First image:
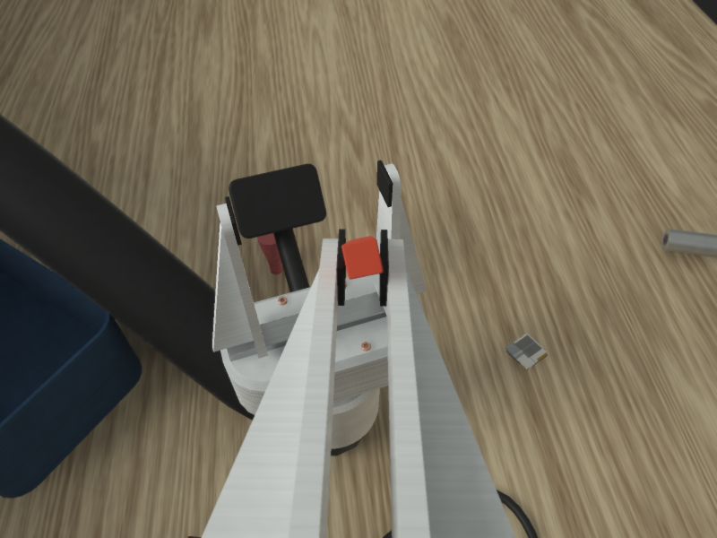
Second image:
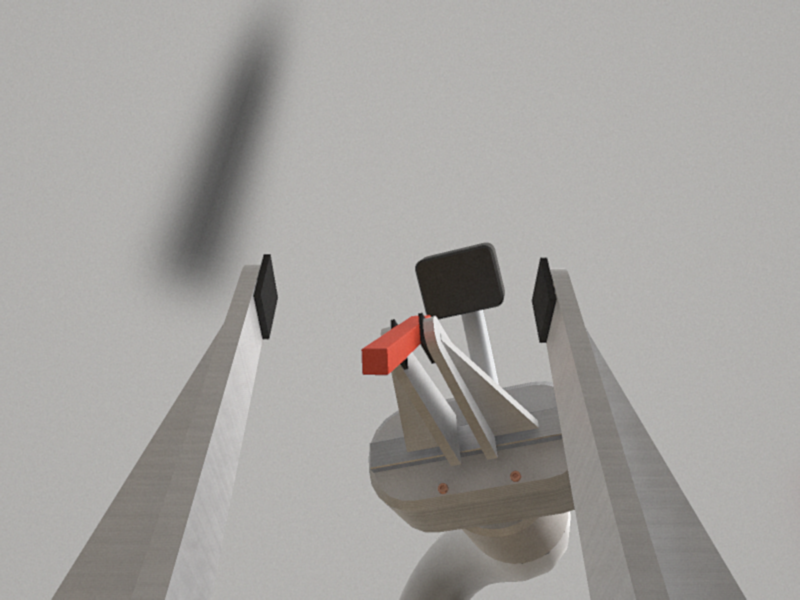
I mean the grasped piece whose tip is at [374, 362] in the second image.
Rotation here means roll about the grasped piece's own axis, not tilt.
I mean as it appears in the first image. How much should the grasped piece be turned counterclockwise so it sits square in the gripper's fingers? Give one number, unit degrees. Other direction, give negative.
-12

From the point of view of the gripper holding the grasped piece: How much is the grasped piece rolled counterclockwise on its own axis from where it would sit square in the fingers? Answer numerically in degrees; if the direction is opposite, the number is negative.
+12

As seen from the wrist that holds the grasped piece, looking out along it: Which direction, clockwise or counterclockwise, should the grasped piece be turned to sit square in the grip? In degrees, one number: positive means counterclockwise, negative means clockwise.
-12
